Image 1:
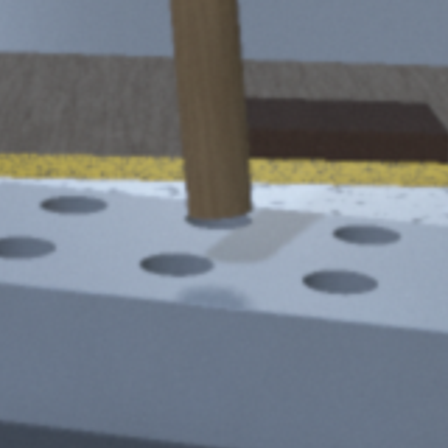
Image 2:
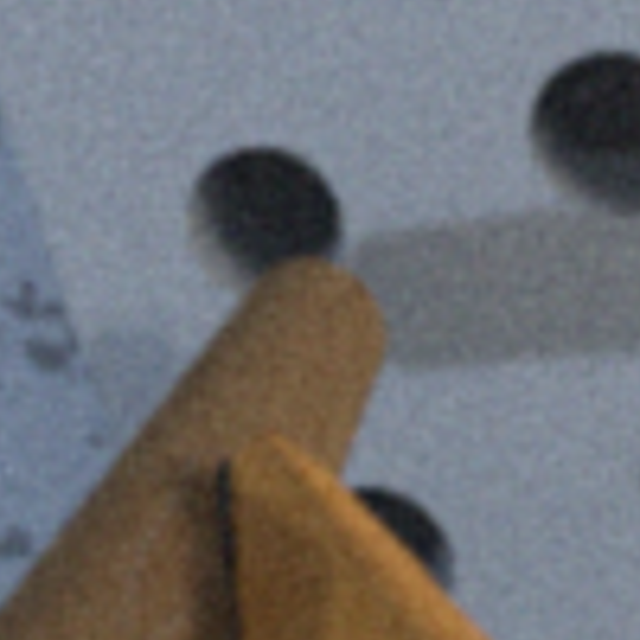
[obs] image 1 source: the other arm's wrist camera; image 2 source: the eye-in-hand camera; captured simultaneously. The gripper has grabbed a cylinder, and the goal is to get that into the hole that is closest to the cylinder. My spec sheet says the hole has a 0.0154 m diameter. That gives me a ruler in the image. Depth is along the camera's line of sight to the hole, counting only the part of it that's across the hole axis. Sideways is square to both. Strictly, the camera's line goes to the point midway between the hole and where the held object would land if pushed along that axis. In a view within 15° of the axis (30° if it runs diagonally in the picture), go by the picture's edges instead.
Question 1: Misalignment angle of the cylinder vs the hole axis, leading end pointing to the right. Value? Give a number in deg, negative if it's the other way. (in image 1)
6
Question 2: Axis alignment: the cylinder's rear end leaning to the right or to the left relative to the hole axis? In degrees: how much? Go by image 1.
6° left
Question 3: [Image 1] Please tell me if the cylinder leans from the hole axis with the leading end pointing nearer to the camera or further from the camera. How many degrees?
5° nearer
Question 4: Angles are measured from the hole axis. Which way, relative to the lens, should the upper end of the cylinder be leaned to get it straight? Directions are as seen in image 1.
Toward the lens
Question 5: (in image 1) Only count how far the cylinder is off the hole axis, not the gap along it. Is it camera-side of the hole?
No.
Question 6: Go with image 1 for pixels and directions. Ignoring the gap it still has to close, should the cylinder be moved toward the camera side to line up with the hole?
Yes
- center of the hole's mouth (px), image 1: [176, 264]
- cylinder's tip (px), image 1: [220, 212]
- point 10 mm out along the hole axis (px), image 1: [177, 217]
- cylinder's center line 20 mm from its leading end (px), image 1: [212, 114]
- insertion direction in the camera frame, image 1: [-0.05, 0.92, 0.38]
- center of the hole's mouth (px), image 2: [263, 225]
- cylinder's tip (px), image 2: [310, 334]
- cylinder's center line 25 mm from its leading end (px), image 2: [269, 409]
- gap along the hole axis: 11 mm
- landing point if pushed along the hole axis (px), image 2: [327, 294]
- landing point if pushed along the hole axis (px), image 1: [219, 263]
